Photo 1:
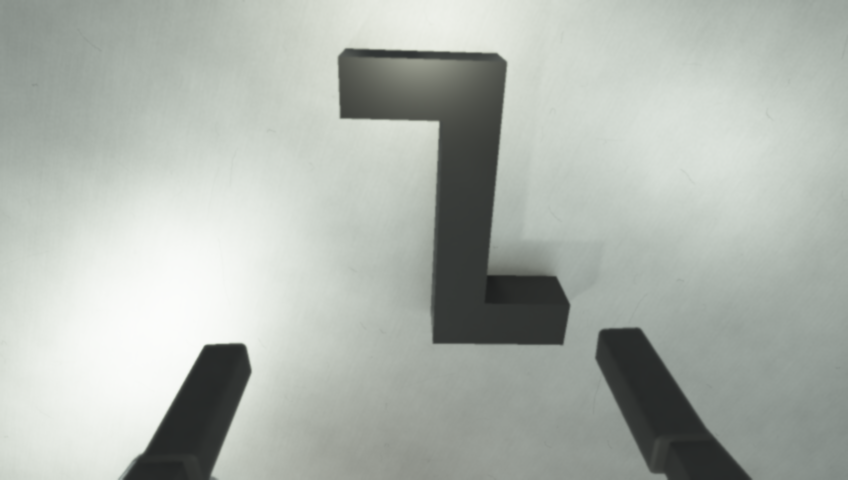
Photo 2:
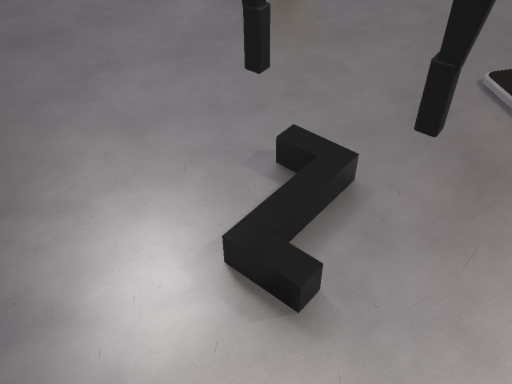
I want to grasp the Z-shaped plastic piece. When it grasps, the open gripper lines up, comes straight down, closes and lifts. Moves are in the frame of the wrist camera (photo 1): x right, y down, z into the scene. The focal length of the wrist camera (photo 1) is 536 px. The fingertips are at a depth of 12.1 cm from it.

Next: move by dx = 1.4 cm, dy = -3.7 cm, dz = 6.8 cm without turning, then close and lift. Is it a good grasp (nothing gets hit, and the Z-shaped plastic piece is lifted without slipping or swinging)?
Yes

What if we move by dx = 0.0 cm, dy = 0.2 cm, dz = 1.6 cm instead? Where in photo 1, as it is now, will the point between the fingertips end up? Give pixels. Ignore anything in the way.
(423, 347)
